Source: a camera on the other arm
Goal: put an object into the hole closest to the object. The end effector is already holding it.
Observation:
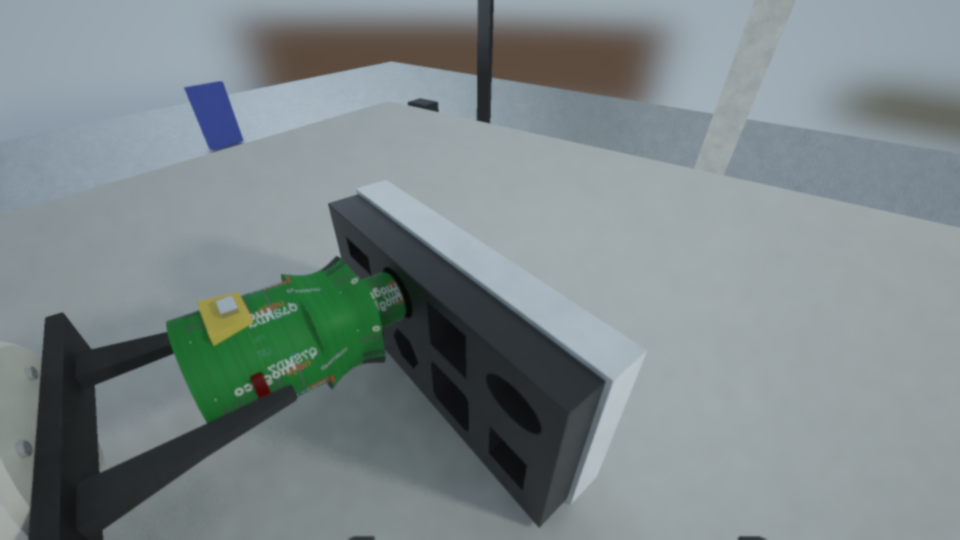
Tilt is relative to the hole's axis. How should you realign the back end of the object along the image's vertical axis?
Tilt it down
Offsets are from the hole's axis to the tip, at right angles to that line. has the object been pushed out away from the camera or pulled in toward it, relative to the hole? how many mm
pushed out away from the camera, 5.2 mm
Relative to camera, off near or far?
Far
